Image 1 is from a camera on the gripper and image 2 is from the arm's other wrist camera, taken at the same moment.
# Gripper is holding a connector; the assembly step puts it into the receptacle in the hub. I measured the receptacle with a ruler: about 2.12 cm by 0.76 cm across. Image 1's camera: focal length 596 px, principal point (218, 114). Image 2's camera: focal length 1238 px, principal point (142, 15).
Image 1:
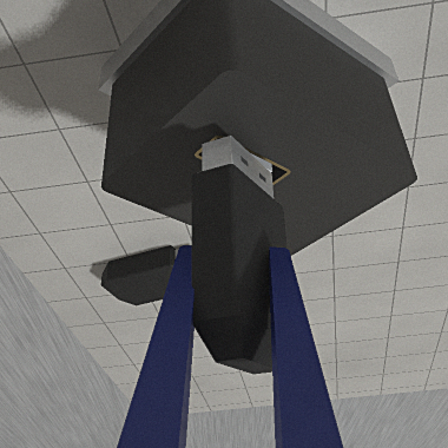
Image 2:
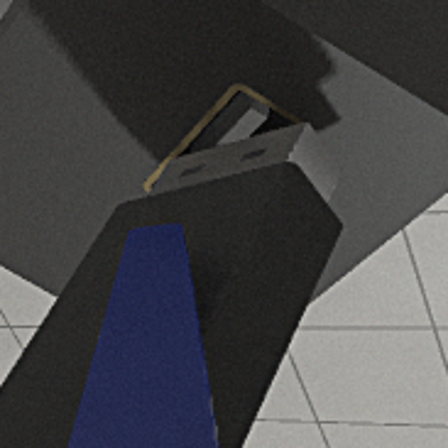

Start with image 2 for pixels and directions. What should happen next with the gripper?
Tilt the connector's rear end 10° right and 3° toward the camera, pivoting on its tip. Turn it 22° counterclockwise, as seen from its rear end. Shift the connector 3.8 mm left and 2.9 mm away from the camera. Then guide it straight in.
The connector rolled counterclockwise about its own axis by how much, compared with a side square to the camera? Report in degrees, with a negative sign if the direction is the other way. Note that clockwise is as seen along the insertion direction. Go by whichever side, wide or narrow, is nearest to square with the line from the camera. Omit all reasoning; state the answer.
-34
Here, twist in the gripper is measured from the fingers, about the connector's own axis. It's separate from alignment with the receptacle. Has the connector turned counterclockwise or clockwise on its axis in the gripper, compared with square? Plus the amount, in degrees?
28° counterclockwise
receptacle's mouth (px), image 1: (243, 163)
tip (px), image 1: (238, 158)
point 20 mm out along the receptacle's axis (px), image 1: (250, 239)
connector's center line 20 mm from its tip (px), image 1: (242, 244)
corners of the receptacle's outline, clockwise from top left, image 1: (197, 154), (218, 137), (287, 171), (266, 187)
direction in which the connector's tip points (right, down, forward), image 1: [-0.03, -0.84, 0.54]
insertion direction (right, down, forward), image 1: [-0.04, -0.73, 0.68]
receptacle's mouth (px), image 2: (219, 157)
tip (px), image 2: (253, 163)
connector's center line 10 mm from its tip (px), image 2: (217, 227)
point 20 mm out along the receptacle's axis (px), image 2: (176, 294)
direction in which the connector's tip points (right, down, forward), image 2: [0.44, -0.59, 0.68]
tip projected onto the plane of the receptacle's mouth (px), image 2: (257, 150)
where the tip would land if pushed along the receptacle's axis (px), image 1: (237, 151)
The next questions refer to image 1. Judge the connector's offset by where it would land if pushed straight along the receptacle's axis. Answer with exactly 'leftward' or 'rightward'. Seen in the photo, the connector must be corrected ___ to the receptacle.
rightward
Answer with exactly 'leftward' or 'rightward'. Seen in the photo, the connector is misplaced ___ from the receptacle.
leftward
